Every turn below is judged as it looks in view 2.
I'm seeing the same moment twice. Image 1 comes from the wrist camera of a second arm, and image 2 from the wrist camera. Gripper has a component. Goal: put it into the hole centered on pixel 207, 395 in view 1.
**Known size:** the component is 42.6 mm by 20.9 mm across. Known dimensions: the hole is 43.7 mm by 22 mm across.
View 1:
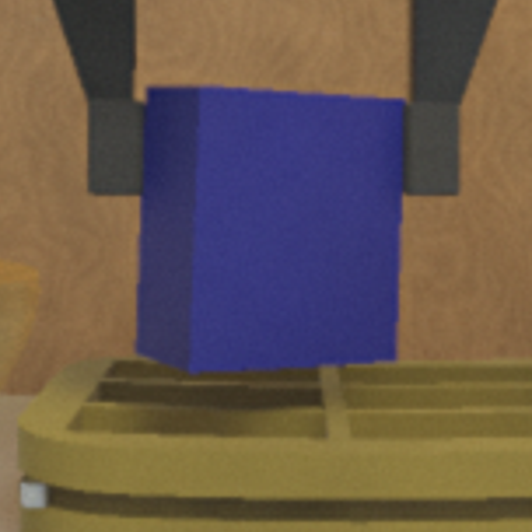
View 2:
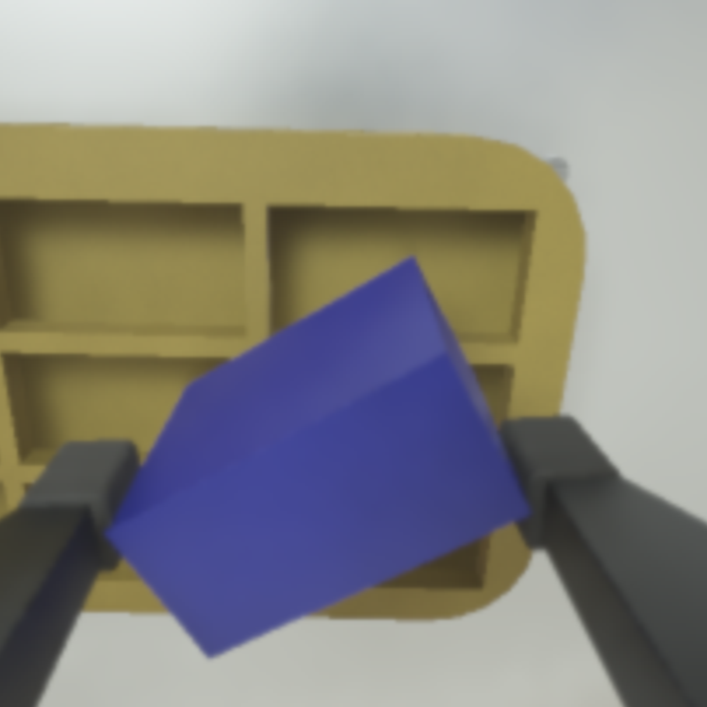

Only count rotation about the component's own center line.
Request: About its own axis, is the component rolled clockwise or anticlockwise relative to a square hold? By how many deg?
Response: 27 deg anticlockwise
